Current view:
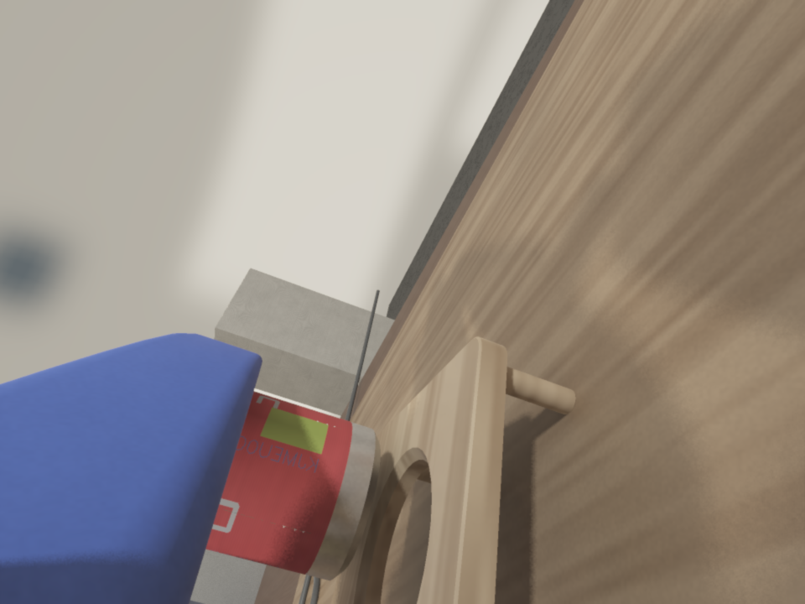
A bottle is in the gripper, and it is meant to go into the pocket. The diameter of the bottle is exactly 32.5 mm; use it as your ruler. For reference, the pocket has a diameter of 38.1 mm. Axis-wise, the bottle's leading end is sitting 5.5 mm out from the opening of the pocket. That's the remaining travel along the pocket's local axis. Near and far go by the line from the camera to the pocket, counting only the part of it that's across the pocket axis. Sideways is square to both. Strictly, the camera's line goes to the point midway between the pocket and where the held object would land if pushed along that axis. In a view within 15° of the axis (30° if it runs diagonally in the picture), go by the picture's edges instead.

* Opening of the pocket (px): (387, 556)
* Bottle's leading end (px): (358, 501)
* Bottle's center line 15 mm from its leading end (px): (295, 483)
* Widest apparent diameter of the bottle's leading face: 137 px
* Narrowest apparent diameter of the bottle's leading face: 25 px
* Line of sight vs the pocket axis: 73.7°
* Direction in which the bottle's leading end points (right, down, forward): [0.93, 0.34, 0.16]
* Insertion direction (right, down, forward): [0.93, 0.34, 0.16]
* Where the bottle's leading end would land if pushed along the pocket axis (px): (380, 507)
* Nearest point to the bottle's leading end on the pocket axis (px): (361, 549)
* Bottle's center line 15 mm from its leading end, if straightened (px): (295, 483)
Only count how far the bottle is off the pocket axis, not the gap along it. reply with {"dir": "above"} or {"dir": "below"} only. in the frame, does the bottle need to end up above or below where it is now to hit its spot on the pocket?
{"dir": "below"}
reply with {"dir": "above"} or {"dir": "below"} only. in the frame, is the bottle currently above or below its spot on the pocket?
{"dir": "above"}
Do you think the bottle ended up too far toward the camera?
No
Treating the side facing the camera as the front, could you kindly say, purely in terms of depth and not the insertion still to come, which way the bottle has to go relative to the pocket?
Toward the front
